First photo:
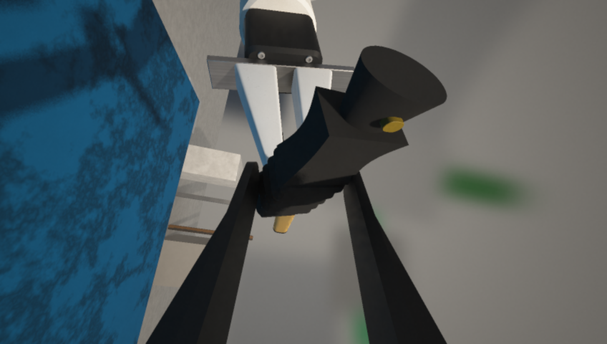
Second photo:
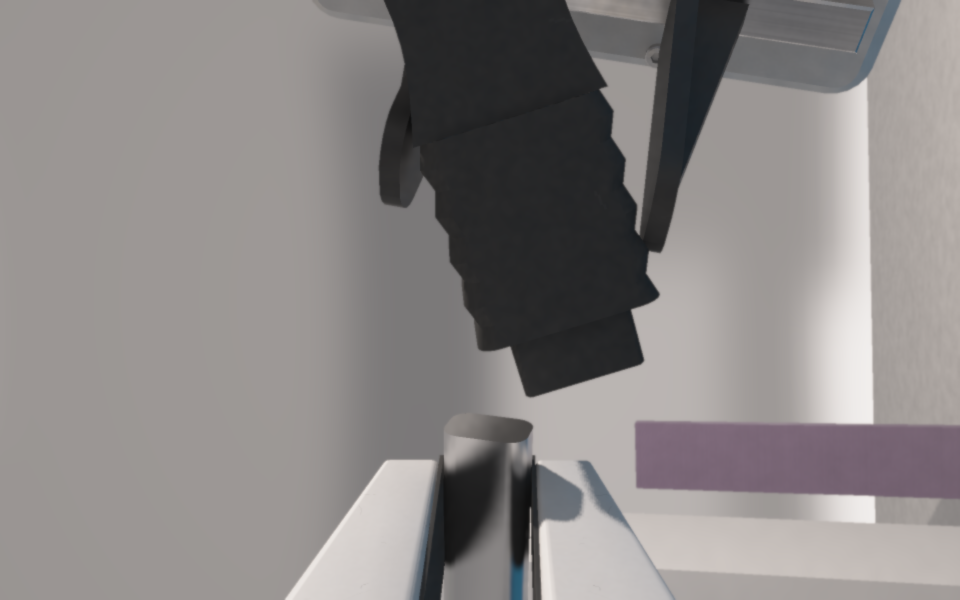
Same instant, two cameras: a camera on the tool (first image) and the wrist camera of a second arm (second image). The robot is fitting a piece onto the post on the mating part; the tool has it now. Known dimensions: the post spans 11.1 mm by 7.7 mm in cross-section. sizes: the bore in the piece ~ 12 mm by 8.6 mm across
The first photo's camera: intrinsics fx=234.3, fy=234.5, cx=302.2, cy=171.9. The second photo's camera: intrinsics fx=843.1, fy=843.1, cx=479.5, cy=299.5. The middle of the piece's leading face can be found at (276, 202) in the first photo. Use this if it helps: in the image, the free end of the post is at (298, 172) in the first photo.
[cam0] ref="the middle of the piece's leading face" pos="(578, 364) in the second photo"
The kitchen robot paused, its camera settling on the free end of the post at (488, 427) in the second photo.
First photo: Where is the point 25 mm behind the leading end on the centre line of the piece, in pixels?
(298, 180)

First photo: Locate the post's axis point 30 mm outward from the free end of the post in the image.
(308, 142)

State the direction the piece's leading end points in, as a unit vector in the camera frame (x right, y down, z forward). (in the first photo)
[-0.43, 0.43, 0.79]

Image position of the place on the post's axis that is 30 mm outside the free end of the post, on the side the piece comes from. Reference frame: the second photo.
(492, 197)

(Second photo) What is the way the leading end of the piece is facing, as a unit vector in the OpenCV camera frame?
[0.29, 0.91, 0.29]

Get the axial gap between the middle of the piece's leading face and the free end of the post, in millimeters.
3

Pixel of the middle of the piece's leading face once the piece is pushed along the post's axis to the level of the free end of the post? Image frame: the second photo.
(577, 384)

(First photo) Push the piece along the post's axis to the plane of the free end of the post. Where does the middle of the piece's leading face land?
(276, 204)

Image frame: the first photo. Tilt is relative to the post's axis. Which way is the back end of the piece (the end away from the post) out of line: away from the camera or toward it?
Away from the camera

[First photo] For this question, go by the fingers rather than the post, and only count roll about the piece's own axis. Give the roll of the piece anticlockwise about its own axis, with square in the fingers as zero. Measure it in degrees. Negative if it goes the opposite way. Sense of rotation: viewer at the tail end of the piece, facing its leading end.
13

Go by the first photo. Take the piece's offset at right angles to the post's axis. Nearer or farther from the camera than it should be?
nearer

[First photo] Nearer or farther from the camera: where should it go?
farther

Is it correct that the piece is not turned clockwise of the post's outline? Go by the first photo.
Yes

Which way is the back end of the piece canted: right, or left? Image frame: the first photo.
It's canted right.

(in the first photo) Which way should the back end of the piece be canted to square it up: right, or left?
It should be canted left.

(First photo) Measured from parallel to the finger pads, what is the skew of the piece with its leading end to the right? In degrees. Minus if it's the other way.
-25

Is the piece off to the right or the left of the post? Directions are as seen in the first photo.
It's off to the left.

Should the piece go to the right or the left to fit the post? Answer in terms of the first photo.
It should go to the right.

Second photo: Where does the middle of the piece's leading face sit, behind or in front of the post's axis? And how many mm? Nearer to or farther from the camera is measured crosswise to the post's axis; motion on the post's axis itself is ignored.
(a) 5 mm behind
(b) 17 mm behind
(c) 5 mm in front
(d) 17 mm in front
b

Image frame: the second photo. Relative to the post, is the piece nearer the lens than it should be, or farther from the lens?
Farther
